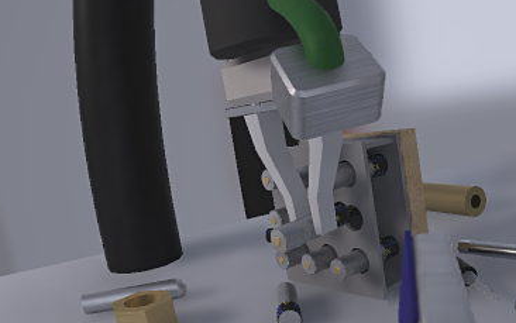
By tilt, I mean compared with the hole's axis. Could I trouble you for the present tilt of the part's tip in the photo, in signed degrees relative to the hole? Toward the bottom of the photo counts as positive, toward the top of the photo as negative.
-4°
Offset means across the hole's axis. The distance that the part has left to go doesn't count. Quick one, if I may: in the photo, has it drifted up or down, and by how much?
Up, 5.4 mm
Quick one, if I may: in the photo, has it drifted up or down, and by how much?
Up, 5.4 mm
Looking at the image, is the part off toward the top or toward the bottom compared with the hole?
It's off toward the top of the image.
